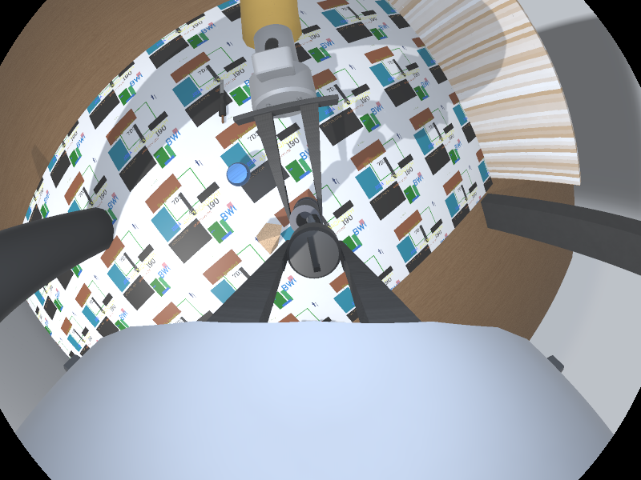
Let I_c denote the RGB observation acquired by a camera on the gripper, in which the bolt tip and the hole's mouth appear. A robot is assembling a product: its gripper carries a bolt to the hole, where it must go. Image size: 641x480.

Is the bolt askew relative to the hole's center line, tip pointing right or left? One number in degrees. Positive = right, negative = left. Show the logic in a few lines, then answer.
Tip at [314, 221]
50 mm back along its center line: [314, 235]
If it were straight, that would be at [314, 235]
The difference has a component of 0.0 px right
At about 1.39 px/mm, that's 0.0 / 1.39 = 0.0 mm
Its rear end leans asin(0.0 / 50) = 0° that way
Answer: 0
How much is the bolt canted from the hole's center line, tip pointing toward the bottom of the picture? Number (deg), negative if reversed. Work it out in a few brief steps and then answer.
Tip at [314, 221]
50 mm back along its center line: [314, 235]
If it were straight, that would be at [314, 235]
The difference has a component of 0.0 px toward the bottom of the picture
At about 1.34 px/mm, that's 0.0 / 1.34 = 0.0 mm
Its rear end leans asin(0.0 / 50) = 0° that way
Answer: 0
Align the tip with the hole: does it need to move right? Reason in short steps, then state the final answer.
Tip at [314, 221], hole at [304, 220]
Gap along the axis ≈ 7.6 mm
Pushed straight in, it lands at [314, 220]
Its miss has a component of 9.2 px right
Scale that way ≈ 1.03 px/mm
Offset = 9.2 / 1.03 = 8.9 mm
Answer: no
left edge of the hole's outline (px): [296, 220]
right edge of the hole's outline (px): [313, 220]
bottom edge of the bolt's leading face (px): [314, 229]
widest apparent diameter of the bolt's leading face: 15 px
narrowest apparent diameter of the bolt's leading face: 15 px
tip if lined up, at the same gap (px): [304, 221]
